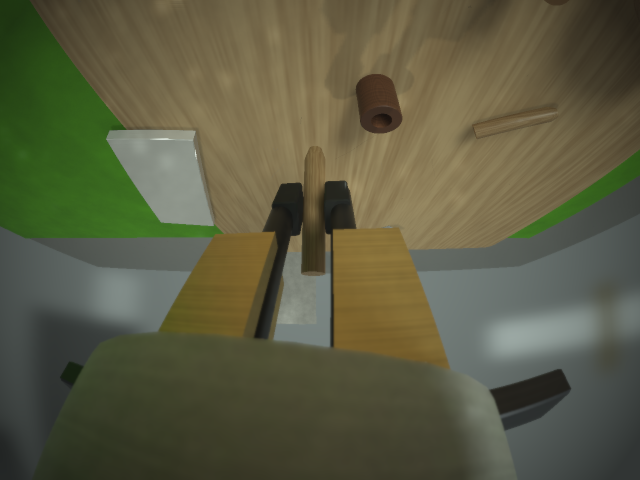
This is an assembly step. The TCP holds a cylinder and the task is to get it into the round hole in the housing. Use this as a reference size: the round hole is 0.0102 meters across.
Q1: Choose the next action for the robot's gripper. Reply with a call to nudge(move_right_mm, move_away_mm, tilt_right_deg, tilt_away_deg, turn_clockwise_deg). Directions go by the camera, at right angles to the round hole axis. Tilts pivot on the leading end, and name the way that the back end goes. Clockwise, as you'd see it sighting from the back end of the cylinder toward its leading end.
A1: nudge(33.1, -9.0, 1, 0, 0)
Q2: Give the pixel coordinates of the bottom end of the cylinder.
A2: (315, 149)
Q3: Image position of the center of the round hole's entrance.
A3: (381, 120)
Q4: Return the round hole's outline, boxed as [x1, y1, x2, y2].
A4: [370, 113, 392, 127]
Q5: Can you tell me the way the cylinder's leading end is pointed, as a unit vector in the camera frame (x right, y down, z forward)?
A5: [0.01, -0.95, 0.30]
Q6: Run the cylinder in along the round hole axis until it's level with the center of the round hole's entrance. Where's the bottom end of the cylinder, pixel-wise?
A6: (315, 137)
